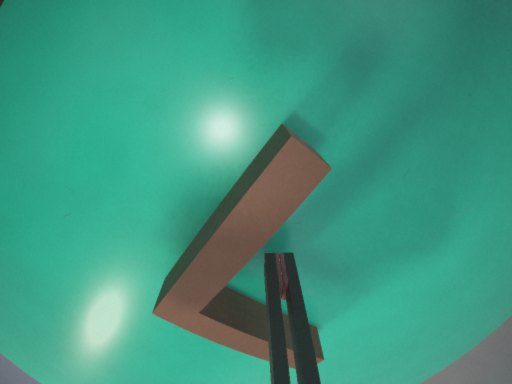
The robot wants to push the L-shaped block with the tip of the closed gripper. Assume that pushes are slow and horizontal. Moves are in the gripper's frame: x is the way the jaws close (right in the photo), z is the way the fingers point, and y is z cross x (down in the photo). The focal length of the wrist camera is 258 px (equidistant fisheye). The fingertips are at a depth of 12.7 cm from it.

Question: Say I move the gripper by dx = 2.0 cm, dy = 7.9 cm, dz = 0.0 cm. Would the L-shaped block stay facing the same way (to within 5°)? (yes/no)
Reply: no
